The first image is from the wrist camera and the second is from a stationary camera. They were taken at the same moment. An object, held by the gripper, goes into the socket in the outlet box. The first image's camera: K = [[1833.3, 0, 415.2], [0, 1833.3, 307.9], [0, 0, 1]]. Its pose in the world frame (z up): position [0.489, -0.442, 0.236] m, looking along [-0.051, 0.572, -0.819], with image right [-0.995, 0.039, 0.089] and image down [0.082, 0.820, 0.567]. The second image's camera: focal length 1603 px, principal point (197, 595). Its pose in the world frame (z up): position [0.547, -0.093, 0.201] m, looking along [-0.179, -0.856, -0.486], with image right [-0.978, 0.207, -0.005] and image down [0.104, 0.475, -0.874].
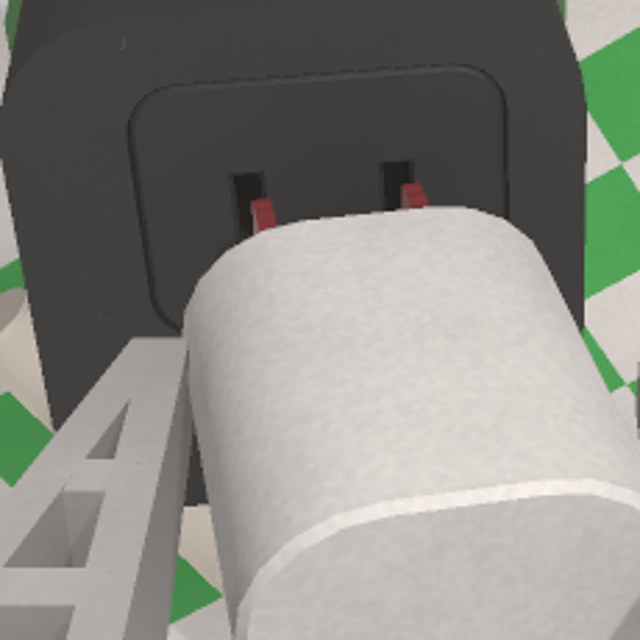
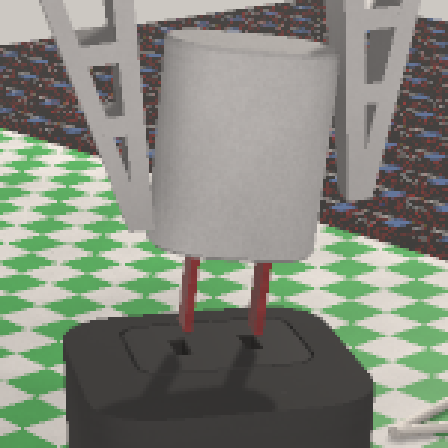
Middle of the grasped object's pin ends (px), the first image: (336, 221)
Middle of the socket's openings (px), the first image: (324, 206)
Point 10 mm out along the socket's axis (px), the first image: (330, 270)
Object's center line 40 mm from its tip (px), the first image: (436, 525)
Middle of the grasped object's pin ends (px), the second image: (219, 328)
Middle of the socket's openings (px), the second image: (215, 344)
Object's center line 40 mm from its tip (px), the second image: (246, 98)
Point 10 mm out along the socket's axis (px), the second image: (215, 290)
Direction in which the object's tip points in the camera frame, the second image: [-0.11, 0.88, 0.45]
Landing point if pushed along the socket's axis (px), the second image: (219, 343)
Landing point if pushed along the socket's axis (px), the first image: (334, 204)
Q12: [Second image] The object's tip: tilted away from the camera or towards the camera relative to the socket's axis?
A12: Towards
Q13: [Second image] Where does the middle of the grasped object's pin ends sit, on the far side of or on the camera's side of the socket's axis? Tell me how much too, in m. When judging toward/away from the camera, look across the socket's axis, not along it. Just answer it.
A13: Far side, 0.0004 m
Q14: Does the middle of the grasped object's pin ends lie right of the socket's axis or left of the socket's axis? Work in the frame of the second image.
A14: Right
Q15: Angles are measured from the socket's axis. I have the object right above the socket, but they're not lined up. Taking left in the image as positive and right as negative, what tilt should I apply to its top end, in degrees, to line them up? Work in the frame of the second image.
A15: 6°
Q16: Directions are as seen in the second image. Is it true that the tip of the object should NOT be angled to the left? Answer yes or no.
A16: yes
